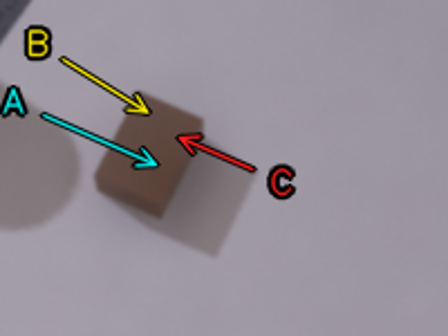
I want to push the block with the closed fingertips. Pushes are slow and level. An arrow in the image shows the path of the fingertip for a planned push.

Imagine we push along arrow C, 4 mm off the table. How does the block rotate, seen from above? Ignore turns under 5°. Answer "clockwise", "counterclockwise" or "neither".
counterclockwise
